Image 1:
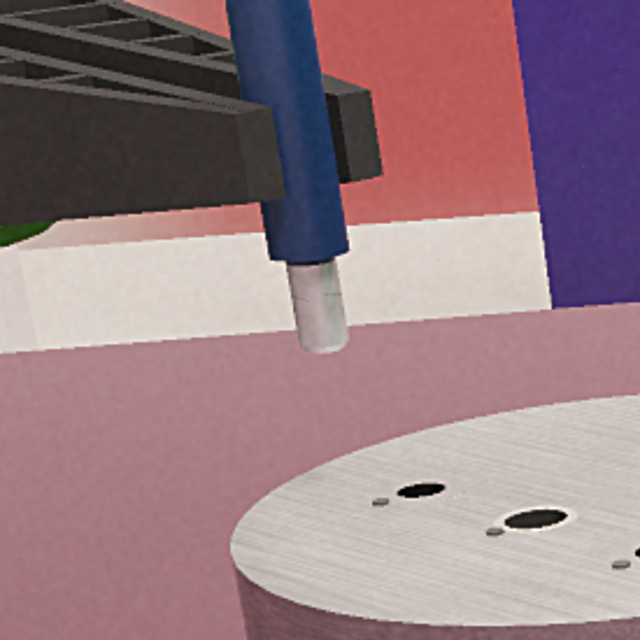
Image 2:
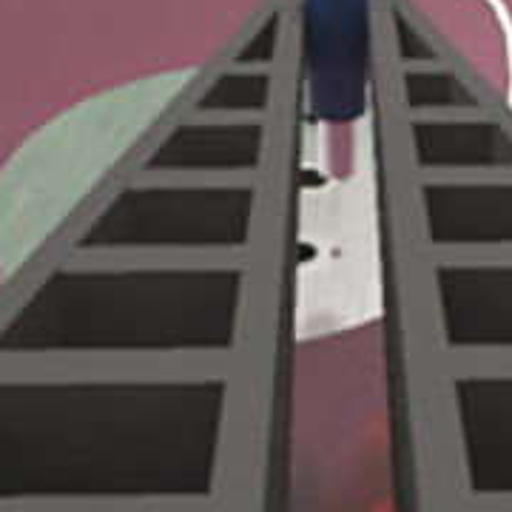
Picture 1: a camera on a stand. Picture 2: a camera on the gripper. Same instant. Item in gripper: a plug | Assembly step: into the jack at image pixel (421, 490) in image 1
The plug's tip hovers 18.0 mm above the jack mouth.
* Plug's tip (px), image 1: (325, 349)
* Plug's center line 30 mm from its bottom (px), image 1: (281, 82)
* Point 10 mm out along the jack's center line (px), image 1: (408, 408)
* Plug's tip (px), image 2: (337, 173)
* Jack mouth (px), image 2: (300, 252)
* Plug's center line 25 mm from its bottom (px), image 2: (336, 19)
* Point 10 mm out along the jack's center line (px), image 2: (298, 199)
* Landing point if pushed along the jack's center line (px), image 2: (338, 274)
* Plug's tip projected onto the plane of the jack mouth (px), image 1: (350, 498)
